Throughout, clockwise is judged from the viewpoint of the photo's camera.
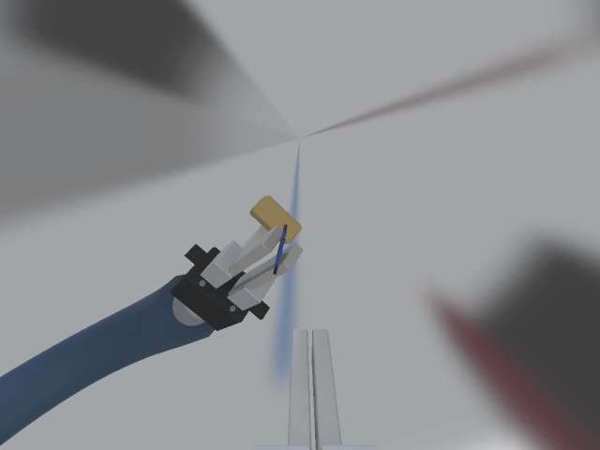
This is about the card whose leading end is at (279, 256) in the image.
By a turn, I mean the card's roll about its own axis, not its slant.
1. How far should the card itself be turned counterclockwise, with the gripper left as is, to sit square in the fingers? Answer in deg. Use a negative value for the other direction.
-30
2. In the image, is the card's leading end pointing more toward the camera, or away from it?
Toward
